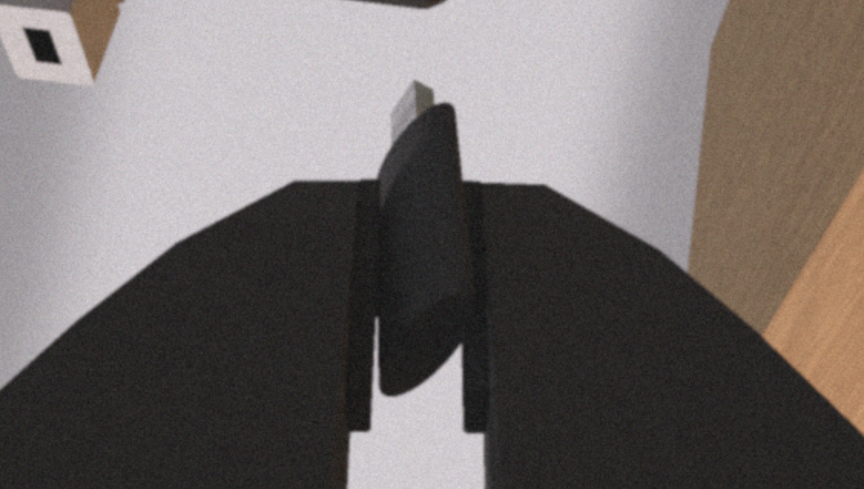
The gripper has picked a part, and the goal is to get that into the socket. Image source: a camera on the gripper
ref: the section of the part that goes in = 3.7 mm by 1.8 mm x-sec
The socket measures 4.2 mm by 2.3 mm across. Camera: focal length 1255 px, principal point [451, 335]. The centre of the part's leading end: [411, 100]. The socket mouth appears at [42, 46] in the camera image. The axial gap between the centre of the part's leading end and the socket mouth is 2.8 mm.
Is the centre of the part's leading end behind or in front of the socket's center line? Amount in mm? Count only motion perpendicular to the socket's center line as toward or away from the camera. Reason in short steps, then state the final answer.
Tip at [411, 100], socket at [42, 46]
Gap along the axis ≈ 2.8 mm
Pushed straight in, it lands at [417, 73]
Its miss has a component of 95.9 px toward the viewer
Scale that way ≈ 7.78 px/mm
Offset = 95.9 / 7.78 = 12.3 mm
Final answer: in front, 12.3 mm

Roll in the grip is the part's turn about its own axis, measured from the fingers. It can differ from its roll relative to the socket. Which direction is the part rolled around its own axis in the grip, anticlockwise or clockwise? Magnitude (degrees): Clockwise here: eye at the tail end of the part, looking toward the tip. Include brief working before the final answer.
Across its tip, its midline runs from [402, 95] to [421, 105]
Square in the fingers, that would run from [400, 100] to [423, 100]
So it's rolled about 31° clockwise
Final answer: clockwise, 31°

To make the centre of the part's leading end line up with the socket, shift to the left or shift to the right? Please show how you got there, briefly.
Tip at [411, 100], socket at [42, 46]
Gap along the axis ≈ 2.8 mm
Pushed straight in, it lands at [417, 73]
Its miss has a component of 366.3 px to the right
Scale that way ≈ 12.4 px/mm
Offset = 366.3 / 12.4 = 29.5 mm
Final answer: left

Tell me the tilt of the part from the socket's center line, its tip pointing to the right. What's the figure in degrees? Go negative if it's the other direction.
-4

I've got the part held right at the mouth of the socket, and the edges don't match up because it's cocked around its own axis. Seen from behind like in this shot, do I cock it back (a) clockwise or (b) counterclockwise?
b

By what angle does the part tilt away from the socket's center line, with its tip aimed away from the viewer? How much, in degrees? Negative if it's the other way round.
20

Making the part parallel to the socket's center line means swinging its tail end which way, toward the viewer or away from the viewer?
away
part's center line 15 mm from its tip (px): [418, 211]
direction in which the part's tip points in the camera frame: [-0.05, -0.67, 0.74]
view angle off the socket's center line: 53°
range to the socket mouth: 11.4 cm
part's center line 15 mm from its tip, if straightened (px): [380, 253]
